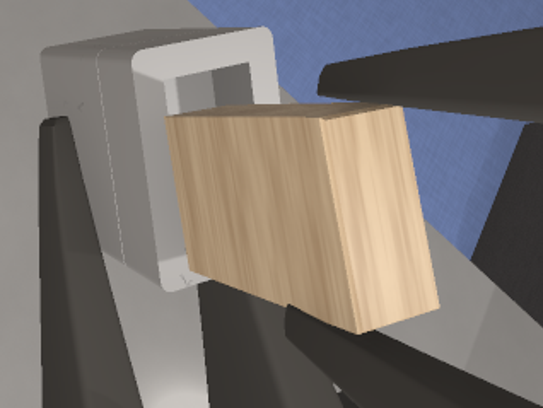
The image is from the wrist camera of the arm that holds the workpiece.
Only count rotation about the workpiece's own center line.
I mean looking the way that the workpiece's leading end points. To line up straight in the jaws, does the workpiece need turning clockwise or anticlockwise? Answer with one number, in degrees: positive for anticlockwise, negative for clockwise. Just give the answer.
-15.7

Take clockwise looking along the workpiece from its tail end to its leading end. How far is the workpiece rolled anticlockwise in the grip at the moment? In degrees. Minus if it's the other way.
15.7

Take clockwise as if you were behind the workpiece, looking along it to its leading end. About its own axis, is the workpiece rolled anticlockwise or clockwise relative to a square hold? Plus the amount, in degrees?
15.7° anticlockwise
